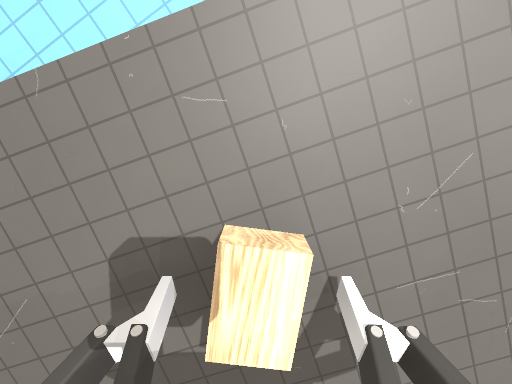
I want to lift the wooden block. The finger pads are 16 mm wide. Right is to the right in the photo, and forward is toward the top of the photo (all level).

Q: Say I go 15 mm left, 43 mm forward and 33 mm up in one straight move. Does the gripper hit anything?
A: No.
